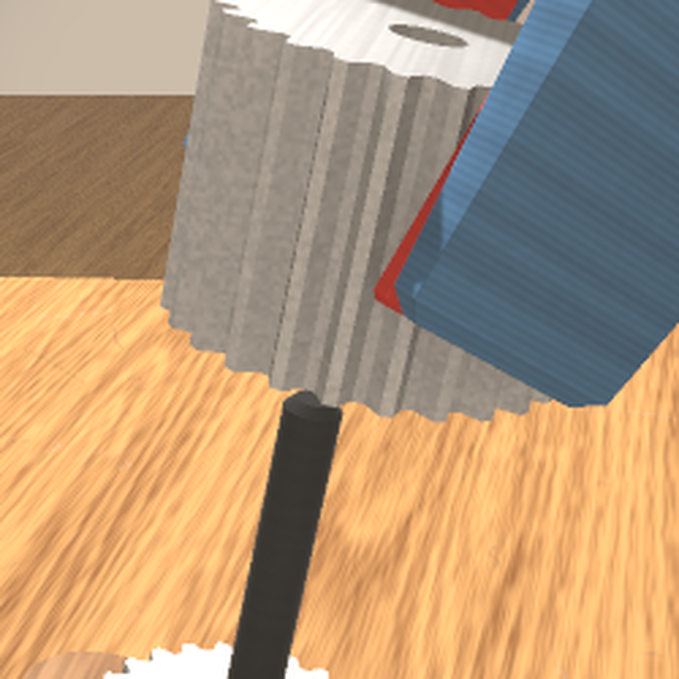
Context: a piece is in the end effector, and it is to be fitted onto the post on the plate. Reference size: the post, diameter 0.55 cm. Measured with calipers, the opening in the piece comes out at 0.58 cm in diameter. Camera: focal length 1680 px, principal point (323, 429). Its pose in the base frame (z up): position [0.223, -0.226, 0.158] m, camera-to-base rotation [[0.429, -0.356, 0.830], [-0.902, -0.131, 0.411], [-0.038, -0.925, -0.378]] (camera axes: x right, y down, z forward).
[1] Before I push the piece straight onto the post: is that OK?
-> Not yet. Move the piece 3 mm to the left and 19 mm away from the viewer. Then guide it straight on.

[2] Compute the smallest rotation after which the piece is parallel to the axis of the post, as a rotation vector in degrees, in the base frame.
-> [0, 0, 0]

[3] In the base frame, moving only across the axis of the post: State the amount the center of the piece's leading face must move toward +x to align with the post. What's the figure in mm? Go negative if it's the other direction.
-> 17

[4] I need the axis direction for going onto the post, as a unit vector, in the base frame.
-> [-0.07, 0.22, -0.97]

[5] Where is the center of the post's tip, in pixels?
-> (315, 398)

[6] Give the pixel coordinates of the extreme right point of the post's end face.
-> (335, 403)

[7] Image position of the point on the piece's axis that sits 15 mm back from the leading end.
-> (405, 140)

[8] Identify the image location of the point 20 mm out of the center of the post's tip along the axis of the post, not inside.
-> (360, 184)

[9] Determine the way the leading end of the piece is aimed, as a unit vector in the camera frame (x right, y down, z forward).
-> [-0.19, 0.90, 0.40]

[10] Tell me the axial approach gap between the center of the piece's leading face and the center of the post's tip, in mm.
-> 14

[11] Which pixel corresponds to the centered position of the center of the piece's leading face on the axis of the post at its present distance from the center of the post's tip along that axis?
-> (346, 249)

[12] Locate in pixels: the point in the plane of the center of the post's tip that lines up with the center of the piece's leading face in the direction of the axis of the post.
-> (326, 497)
